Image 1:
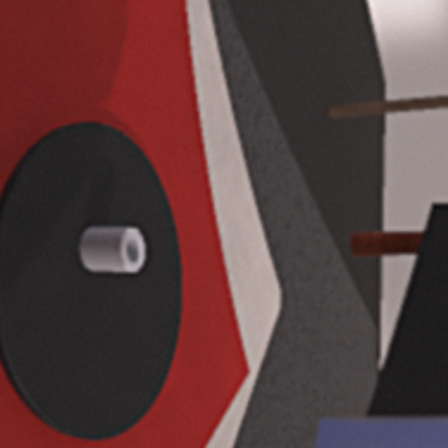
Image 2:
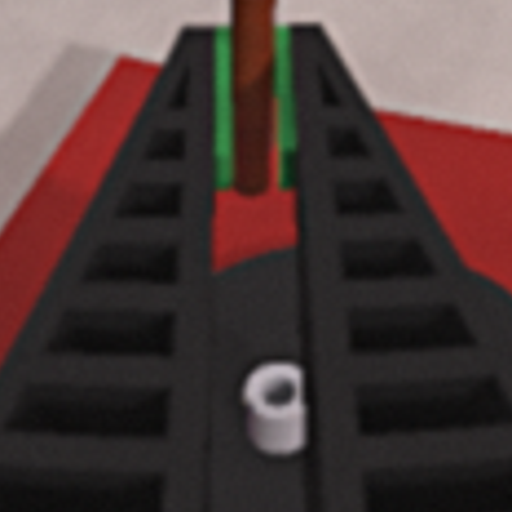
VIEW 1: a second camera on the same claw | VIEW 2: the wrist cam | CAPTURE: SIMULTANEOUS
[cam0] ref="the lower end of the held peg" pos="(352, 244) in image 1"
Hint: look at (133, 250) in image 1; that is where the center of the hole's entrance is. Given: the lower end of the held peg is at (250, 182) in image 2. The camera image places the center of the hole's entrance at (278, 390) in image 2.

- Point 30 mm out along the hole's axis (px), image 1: (223, 250)
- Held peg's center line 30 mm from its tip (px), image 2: (252, 31)
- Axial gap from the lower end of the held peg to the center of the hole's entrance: 67.3 mm
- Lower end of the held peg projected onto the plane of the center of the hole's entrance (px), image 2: (261, 400)
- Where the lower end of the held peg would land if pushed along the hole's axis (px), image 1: (126, 247)

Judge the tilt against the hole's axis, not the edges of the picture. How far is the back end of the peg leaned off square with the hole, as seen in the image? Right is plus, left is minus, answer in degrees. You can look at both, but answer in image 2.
3°

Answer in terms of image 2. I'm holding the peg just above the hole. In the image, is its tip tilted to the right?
No

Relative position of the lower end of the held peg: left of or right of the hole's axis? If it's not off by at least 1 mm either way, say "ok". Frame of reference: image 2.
Left

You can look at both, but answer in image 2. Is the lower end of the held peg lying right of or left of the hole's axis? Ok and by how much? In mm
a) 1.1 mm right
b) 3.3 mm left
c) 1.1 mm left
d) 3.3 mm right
b
